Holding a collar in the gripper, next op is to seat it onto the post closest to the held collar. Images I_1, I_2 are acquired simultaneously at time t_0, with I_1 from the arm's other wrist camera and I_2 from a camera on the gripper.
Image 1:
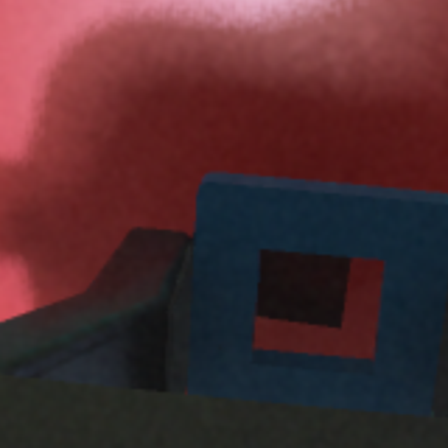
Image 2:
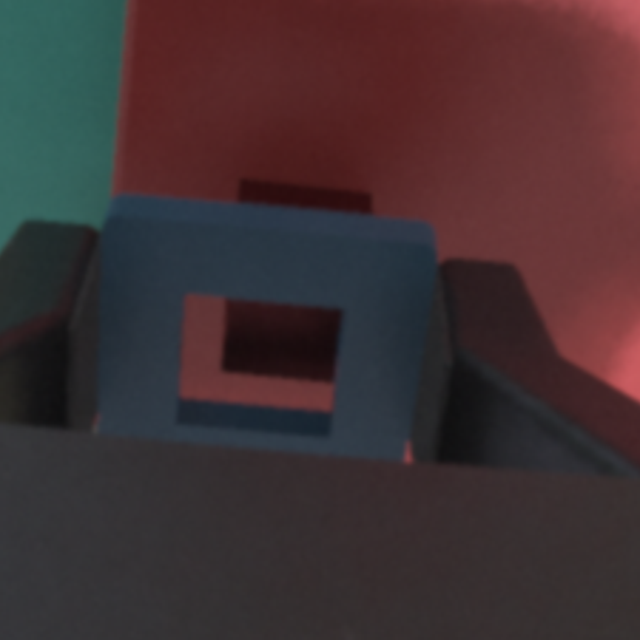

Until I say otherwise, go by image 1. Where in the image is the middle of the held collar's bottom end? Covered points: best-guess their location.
(318, 298)
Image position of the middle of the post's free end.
(293, 269)
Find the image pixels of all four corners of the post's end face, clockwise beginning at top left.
(244, 208), (356, 224), (341, 328), (232, 313)
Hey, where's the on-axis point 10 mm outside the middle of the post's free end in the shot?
(285, 297)
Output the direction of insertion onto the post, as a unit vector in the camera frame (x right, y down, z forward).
[0.04, -0.30, 0.95]
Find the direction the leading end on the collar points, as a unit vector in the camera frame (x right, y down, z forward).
[0.01, -0.34, 0.94]
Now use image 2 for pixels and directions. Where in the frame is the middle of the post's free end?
(297, 324)
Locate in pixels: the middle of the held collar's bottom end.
(261, 341)
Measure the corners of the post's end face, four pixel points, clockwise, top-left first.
(234, 258), (378, 273), (356, 386), (220, 372)
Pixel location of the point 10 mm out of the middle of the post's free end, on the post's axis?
(297, 387)
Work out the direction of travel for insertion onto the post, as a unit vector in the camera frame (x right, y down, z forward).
[-0.01, -0.54, 0.84]
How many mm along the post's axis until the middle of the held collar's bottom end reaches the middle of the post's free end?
5.3 mm
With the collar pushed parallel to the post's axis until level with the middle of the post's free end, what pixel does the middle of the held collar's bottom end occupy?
(262, 309)
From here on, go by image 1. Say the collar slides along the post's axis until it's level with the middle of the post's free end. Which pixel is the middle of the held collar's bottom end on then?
(321, 284)
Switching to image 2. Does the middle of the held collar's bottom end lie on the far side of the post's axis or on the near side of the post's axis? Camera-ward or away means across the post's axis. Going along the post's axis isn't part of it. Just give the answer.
near side
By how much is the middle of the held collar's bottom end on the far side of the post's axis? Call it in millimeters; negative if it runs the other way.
-1.7
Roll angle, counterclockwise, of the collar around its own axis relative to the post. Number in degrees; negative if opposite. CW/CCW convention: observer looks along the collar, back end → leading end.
2
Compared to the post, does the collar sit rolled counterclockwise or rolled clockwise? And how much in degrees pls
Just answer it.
counterclockwise, 2 deg
